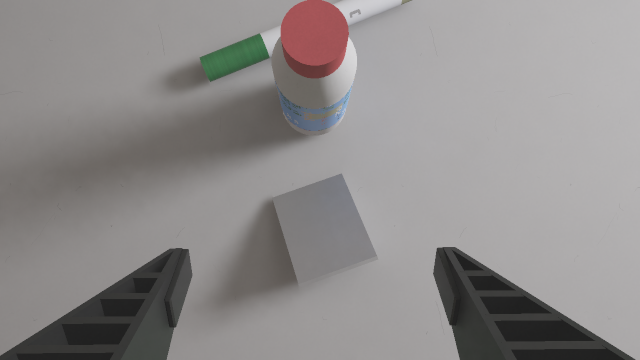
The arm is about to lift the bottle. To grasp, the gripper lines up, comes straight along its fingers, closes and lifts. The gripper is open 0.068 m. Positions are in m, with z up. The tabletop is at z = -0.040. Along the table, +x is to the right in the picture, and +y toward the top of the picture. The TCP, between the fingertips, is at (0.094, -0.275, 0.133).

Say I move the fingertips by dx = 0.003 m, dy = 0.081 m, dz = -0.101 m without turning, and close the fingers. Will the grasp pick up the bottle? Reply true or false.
true

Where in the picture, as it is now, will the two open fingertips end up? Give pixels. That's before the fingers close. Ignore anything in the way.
(251, 83) and (388, 83)

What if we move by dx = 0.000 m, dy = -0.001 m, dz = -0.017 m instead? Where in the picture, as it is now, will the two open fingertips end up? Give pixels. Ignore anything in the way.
(203, 262) and (422, 261)

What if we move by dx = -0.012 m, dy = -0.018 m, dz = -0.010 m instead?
(156, 320) and (387, 318)
